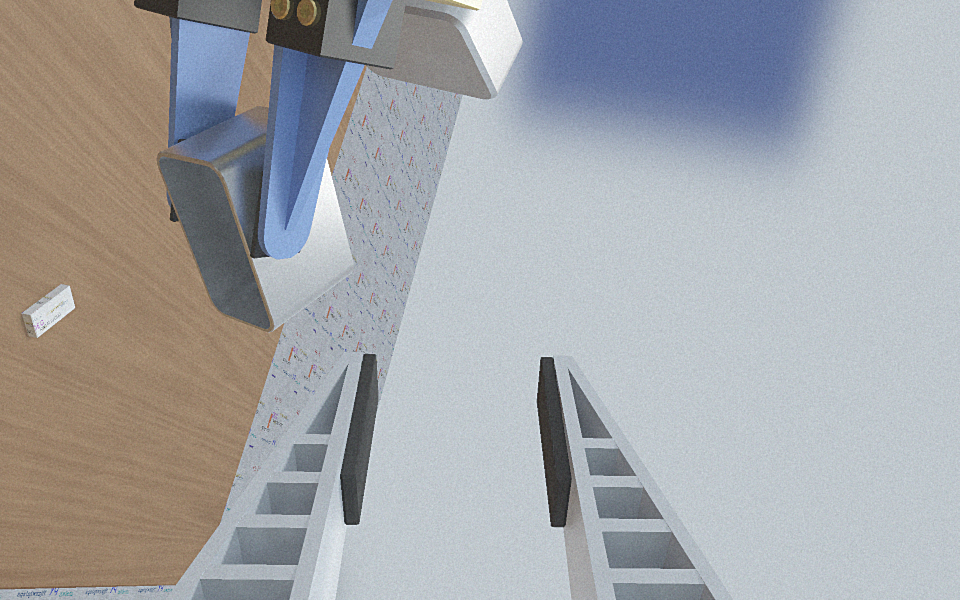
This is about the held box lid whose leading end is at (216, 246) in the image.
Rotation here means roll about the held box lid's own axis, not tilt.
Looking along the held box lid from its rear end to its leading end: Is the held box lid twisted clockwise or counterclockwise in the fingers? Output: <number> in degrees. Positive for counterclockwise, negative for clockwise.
-8

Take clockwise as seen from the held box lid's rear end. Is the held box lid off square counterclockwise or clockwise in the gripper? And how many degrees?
Clockwise, 8 degrees

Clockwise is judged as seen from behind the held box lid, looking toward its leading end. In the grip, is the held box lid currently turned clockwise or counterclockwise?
Clockwise
